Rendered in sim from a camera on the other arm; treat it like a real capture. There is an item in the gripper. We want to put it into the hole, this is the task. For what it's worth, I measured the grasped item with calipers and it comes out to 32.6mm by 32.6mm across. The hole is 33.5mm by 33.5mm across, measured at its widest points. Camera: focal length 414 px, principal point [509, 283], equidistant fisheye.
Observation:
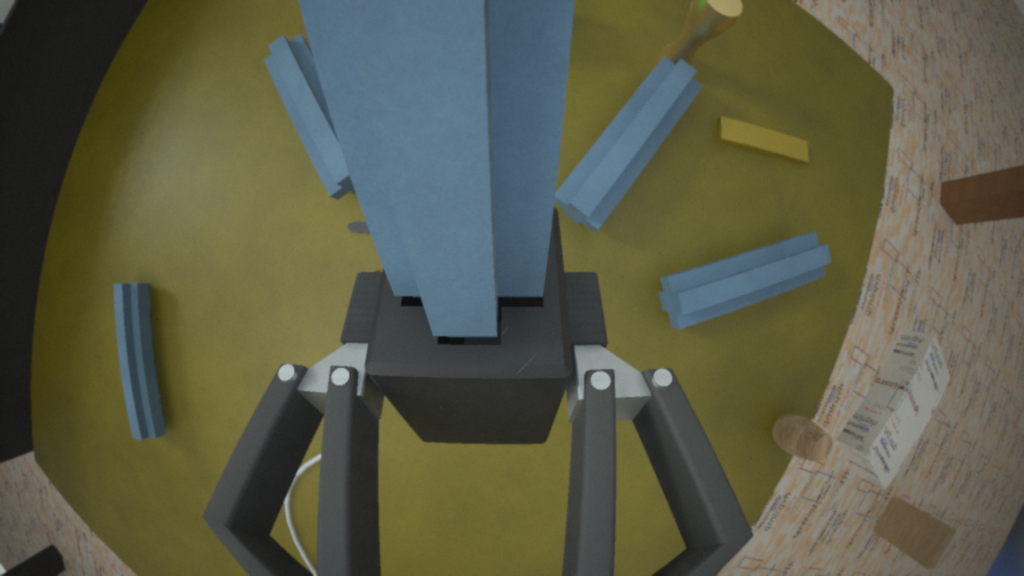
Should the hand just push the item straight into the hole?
Not yet. Move the item 1.4 mm away from the camera. Then slide it straight in.
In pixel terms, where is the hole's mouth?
[472, 281]
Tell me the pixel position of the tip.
[469, 272]
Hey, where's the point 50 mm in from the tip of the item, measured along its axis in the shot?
[445, 61]
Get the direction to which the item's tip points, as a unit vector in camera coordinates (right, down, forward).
[0.00, 0.57, 0.82]
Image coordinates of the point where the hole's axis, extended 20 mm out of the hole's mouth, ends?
[465, 224]
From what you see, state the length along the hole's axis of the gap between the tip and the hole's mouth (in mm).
5.9 mm
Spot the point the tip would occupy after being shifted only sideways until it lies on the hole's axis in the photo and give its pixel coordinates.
[470, 267]
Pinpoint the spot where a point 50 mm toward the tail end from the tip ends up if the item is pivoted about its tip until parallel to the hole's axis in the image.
[444, 61]
